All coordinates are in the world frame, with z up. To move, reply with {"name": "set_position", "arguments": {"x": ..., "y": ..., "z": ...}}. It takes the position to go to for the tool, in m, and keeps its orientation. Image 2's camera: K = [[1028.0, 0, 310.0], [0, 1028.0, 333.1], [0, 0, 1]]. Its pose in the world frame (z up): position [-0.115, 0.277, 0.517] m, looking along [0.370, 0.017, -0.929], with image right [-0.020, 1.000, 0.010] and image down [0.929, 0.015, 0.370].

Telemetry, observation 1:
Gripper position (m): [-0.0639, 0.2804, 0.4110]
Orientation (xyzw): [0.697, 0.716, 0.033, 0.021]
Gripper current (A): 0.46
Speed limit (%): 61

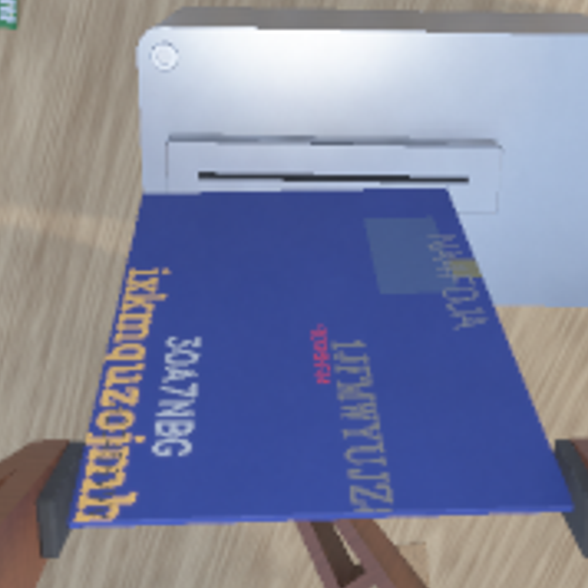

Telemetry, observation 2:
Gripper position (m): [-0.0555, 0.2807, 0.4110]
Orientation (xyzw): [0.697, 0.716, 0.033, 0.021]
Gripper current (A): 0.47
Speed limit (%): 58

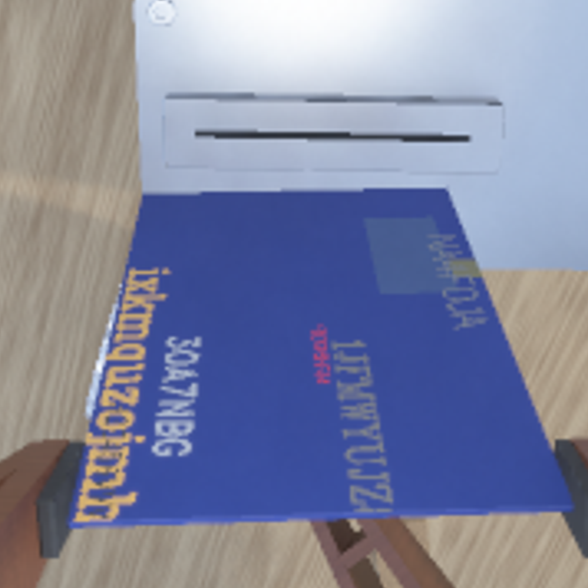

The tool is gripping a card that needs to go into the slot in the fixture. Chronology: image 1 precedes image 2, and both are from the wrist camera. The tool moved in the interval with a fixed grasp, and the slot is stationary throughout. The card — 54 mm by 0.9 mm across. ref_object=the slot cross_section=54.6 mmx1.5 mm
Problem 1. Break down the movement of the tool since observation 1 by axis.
[0.0084, 0.0003, 0.0000]

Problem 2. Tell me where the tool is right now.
[-0.0555, 0.2807, 0.4110]

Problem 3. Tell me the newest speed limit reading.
58%
